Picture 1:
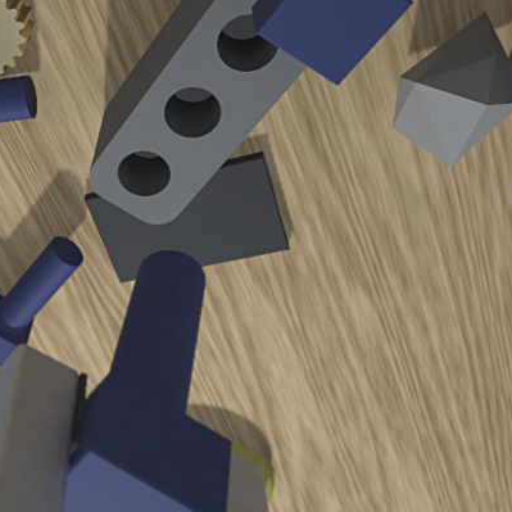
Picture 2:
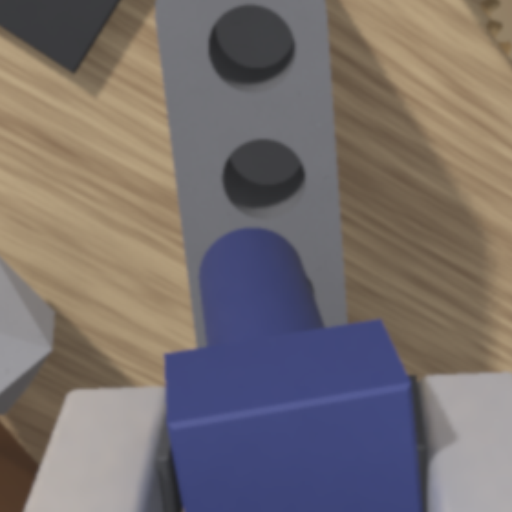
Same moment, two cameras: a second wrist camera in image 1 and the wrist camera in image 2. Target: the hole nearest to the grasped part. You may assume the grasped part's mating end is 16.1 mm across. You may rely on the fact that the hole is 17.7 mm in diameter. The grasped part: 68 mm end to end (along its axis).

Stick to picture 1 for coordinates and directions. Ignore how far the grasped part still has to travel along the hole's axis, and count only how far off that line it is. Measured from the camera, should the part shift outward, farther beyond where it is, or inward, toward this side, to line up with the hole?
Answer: Inward

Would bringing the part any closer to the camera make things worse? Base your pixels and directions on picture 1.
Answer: No

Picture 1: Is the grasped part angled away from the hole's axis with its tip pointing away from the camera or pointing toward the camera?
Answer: Away
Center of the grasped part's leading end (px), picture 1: (171, 278)
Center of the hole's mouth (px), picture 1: (192, 113)
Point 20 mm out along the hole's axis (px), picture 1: (191, 144)
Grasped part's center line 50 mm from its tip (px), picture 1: (136, 439)
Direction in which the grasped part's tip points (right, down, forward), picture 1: [0.24, -0.50, 0.83]
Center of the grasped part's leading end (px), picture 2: (251, 277)
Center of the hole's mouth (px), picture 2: (264, 179)
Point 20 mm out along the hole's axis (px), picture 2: (262, 208)
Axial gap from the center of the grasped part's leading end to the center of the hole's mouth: 75.1 mm
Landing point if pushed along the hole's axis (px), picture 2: (262, 150)
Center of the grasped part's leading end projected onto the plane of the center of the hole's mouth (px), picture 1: (180, 127)

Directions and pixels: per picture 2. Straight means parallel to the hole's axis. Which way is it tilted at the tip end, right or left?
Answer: left

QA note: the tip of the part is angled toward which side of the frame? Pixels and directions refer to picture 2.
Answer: Left
